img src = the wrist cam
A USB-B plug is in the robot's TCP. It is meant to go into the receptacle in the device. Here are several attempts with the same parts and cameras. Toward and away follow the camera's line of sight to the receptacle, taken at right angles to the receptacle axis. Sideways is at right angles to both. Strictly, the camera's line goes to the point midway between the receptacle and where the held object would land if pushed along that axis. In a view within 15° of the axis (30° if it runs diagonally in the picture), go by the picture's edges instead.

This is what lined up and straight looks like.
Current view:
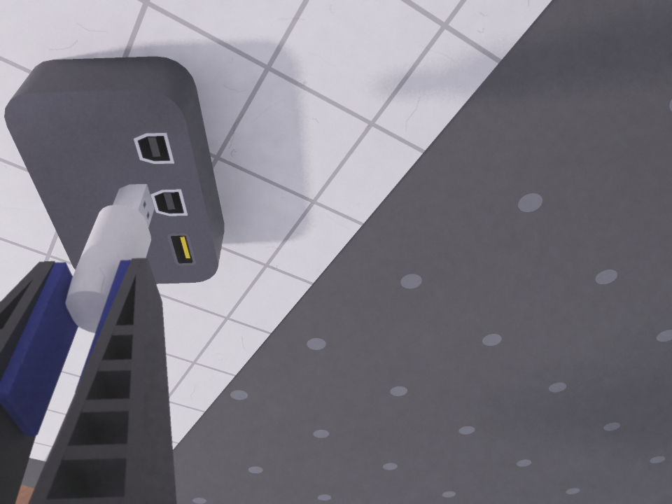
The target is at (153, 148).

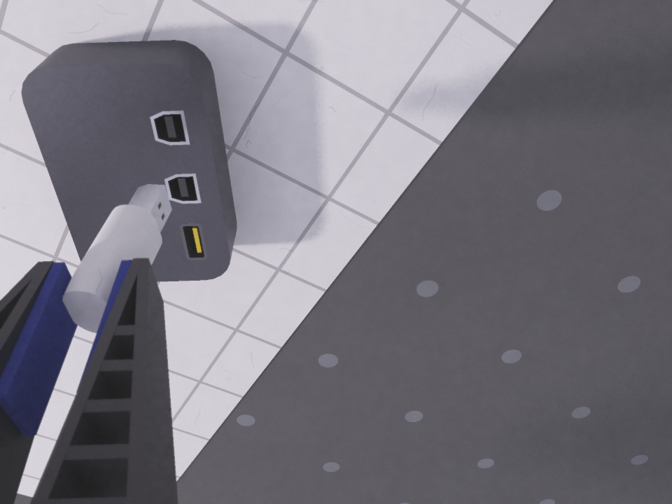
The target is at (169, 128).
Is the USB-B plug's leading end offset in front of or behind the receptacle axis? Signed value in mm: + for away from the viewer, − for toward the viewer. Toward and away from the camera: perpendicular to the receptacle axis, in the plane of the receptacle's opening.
7
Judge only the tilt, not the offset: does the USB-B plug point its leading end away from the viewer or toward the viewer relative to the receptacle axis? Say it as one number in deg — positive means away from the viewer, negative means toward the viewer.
-10
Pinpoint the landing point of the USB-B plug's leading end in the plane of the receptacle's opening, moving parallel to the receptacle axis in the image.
(173, 153)
